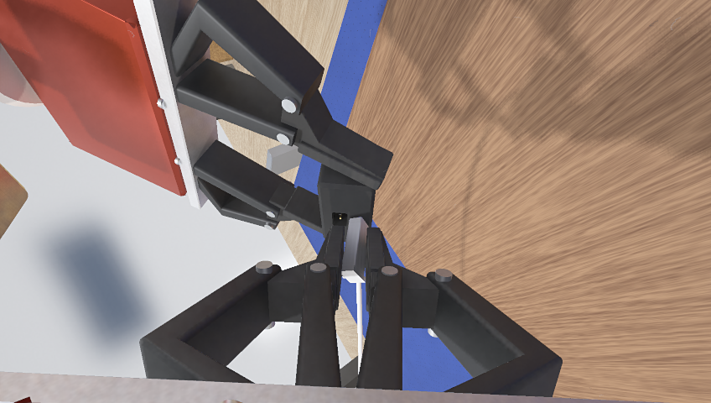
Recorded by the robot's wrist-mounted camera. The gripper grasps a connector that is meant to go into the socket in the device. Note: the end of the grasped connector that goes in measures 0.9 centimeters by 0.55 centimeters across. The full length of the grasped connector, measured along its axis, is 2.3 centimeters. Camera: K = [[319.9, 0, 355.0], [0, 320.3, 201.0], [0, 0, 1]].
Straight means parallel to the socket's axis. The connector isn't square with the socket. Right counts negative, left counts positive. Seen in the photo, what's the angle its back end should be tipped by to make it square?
-3°

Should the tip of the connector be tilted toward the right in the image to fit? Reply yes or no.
no

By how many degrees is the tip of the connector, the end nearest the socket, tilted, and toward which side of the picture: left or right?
3° to the right

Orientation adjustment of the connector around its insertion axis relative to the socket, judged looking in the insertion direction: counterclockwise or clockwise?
clockwise

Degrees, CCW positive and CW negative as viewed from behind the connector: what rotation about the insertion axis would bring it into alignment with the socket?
-25°

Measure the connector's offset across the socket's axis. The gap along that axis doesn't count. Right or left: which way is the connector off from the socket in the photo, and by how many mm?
Right, 8 mm

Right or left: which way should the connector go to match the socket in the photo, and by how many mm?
Left, 8 mm

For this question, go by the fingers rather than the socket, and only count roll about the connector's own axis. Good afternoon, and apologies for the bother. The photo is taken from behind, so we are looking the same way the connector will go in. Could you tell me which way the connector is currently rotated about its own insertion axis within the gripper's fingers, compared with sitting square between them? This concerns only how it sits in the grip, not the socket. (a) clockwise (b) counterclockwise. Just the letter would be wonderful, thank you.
b

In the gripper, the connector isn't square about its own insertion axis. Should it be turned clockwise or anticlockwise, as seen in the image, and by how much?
clockwise, 25°

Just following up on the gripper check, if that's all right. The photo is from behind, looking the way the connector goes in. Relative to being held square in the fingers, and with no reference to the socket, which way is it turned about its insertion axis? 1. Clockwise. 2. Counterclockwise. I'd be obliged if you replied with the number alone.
2
